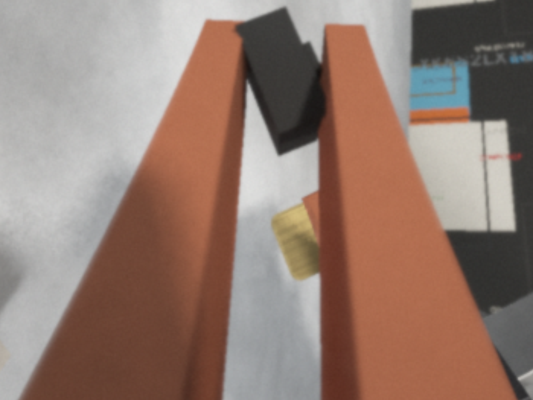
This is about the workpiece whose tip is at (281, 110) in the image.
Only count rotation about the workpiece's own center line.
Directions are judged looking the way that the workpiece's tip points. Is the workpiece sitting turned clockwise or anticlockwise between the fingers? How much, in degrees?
anticlockwise, 24 degrees
